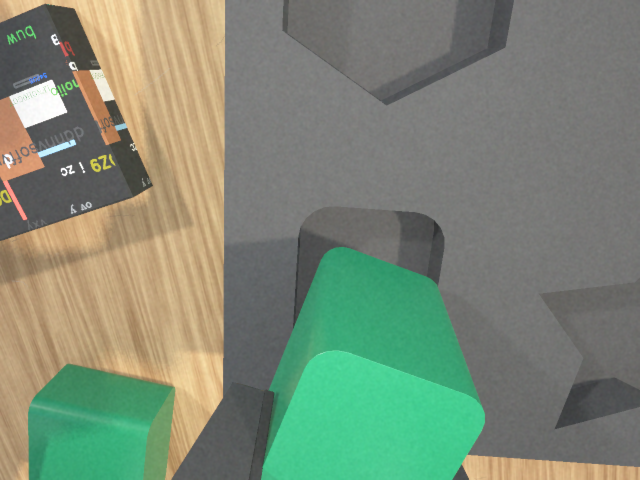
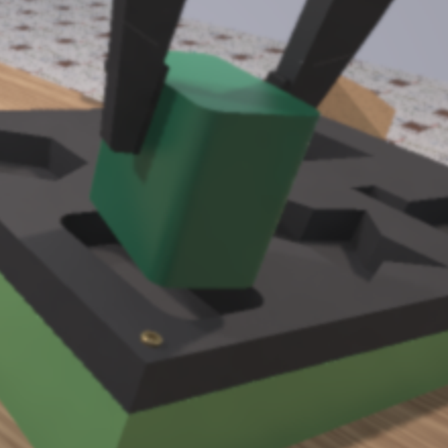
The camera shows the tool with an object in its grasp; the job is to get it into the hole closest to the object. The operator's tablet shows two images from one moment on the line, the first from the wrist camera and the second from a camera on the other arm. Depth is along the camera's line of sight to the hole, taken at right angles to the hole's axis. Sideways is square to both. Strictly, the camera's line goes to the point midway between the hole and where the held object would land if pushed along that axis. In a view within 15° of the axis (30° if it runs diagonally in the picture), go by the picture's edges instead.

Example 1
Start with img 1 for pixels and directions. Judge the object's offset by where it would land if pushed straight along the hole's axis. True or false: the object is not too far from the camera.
False

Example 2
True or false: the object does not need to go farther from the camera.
True

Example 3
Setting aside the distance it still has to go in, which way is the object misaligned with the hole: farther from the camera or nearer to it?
Farther

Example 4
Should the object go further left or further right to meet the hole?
right

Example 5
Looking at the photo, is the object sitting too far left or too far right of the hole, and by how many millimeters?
Too far left, 4.2 mm

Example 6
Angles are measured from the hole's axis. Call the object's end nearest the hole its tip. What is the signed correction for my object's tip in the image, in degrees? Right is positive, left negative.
-2.1°

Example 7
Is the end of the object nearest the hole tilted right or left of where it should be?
right

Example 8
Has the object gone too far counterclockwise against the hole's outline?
No
